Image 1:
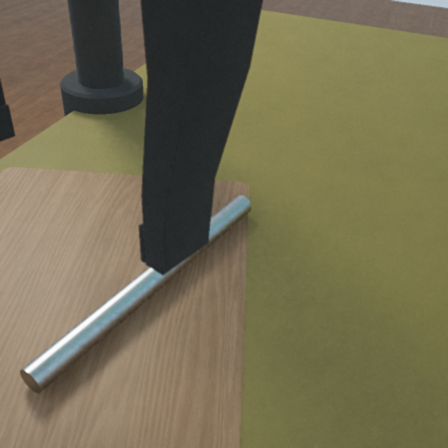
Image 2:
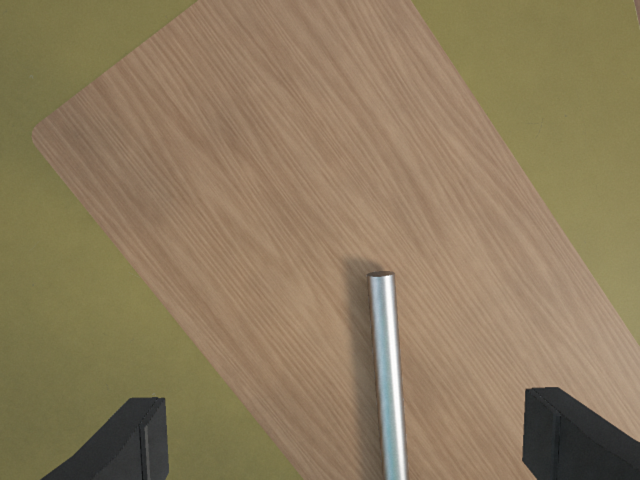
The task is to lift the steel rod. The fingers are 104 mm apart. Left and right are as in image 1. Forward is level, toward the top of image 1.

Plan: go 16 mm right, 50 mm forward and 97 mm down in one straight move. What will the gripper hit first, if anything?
Nothing
